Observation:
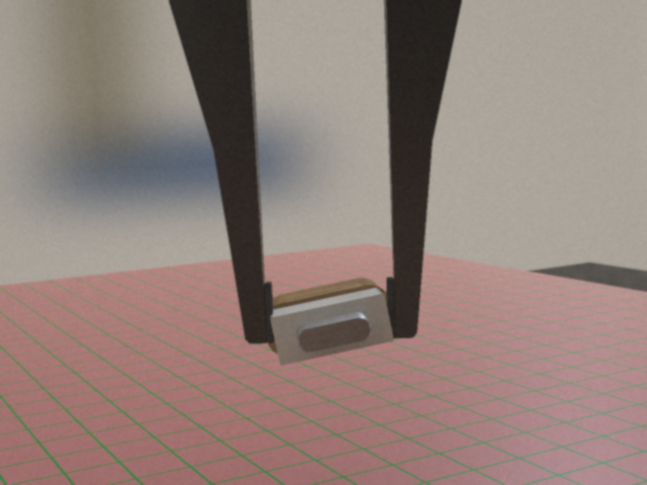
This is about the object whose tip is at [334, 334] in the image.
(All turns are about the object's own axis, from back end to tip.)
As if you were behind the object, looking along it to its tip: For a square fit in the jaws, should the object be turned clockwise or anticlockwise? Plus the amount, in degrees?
Anticlockwise, 10 degrees
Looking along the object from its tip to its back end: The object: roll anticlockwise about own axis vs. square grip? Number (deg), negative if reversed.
10
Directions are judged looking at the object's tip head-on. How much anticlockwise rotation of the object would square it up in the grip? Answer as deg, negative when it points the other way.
-10
